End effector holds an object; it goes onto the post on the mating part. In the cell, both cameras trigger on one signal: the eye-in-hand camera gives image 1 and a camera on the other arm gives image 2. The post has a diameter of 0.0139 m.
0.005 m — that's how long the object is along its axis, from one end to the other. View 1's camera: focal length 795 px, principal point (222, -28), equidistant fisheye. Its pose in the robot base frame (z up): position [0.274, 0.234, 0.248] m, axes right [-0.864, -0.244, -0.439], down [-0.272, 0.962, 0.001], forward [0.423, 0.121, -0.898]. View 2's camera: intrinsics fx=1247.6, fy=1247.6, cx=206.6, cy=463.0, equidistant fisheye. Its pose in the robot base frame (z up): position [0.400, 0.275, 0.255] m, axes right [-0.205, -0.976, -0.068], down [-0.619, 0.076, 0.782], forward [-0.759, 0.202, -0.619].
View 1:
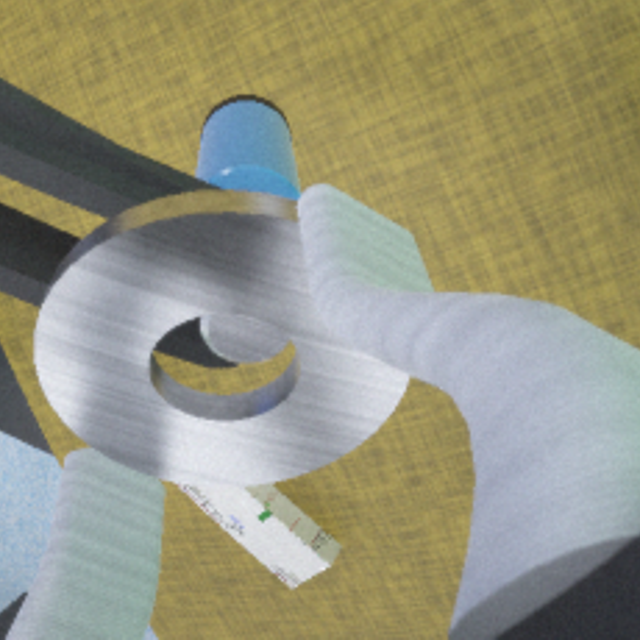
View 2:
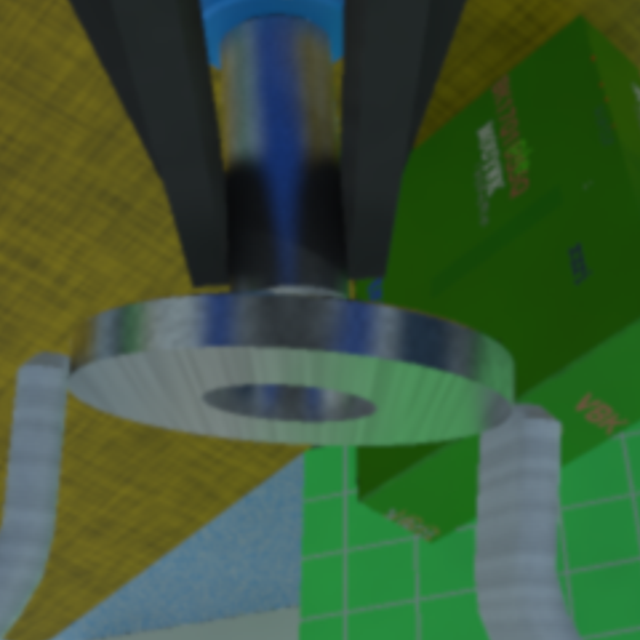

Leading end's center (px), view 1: (224, 344)
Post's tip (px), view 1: (249, 329)
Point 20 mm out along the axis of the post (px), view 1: (251, 416)
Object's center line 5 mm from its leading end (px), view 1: (224, 369)
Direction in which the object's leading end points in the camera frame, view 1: [0.00, -0.24, 0.97]
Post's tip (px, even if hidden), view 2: (290, 317)
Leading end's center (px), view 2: (292, 357)
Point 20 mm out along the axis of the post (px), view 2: (298, 488)
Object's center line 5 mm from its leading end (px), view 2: (289, 401)
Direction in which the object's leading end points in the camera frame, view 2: [0.07, -0.99, 0.16]
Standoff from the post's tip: 6 mm
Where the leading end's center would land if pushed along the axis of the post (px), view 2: (289, 306)
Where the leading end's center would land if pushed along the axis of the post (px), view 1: (225, 321)
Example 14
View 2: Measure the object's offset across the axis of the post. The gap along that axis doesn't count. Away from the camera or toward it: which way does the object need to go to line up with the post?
away
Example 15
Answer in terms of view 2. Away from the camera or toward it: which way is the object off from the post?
toward
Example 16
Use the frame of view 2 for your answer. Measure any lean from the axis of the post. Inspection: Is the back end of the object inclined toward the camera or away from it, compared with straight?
The back end is inclined 3.8° away from the camera.
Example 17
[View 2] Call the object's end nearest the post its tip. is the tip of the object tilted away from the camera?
no
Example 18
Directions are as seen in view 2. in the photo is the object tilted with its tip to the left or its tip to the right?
right
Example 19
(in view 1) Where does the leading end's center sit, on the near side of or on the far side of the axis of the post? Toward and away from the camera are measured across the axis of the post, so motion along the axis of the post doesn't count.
Near side
